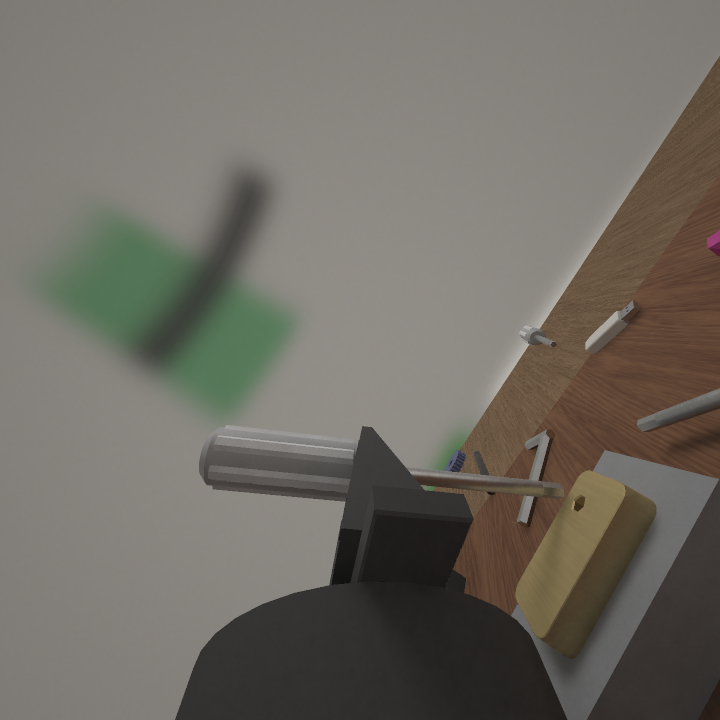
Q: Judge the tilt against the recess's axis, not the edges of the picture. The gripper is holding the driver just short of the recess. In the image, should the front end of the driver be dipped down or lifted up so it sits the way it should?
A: down
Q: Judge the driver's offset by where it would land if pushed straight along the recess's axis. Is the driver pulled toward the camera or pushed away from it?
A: pushed
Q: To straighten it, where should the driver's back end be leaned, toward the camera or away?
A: It should be leaned away from the camera.
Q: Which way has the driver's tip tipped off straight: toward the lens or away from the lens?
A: Away from the lens, by 15°.
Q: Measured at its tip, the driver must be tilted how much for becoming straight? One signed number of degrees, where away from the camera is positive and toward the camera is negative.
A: -15°
